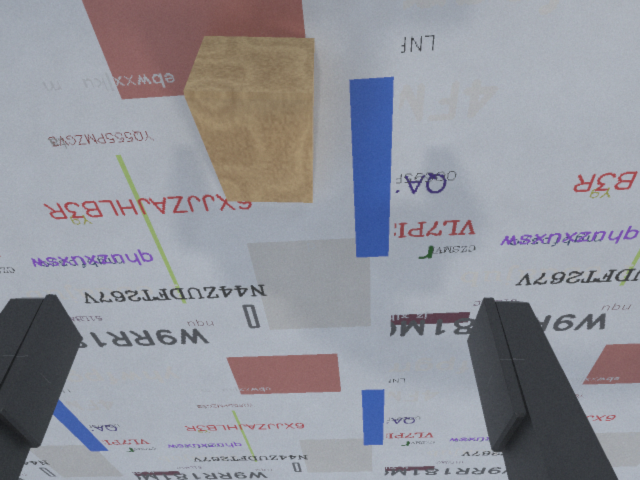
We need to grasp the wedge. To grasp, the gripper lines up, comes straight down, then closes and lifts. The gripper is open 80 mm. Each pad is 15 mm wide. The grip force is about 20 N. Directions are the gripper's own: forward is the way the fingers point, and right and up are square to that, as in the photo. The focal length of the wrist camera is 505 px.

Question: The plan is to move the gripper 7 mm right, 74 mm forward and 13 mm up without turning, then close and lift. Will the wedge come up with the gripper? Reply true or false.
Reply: true
